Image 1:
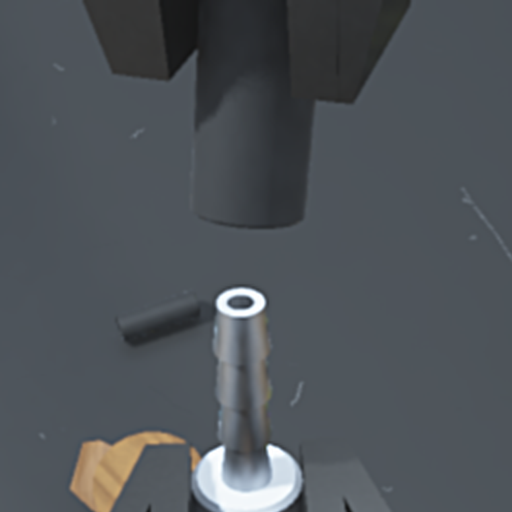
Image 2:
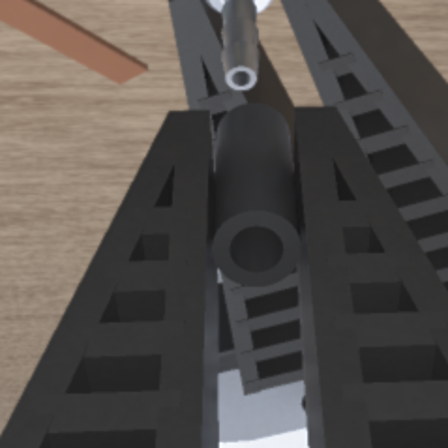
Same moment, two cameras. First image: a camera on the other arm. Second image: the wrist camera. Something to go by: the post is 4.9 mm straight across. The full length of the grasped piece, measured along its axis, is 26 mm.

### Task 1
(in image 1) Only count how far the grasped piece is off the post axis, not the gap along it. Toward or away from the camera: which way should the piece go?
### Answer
Away from the camera
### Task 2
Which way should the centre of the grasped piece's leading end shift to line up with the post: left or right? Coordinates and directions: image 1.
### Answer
Left
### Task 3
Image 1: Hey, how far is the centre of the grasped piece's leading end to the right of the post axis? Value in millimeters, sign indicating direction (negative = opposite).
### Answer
0.8
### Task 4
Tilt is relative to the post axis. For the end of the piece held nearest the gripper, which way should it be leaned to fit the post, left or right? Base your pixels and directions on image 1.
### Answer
left
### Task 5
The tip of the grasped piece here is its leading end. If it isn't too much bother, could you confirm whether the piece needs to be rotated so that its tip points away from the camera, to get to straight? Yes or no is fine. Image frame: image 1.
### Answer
Yes
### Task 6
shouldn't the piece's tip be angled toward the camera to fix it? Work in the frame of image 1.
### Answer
no
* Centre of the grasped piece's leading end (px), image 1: (247, 214)
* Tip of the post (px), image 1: (240, 302)
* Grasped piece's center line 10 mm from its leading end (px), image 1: (256, 78)
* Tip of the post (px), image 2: (241, 78)
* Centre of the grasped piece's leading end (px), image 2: (253, 135)
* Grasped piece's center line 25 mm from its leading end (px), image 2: (256, 242)
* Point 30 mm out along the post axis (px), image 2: (245, 259)
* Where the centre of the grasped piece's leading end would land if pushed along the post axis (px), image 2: (251, 86)
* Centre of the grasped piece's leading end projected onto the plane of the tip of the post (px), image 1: (250, 314)
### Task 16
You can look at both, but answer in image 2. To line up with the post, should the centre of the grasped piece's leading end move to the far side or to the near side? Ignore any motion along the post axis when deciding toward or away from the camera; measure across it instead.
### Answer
Near side
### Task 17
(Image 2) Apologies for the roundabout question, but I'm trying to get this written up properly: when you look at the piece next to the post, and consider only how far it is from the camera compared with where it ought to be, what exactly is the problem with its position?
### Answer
It's too far from the camera
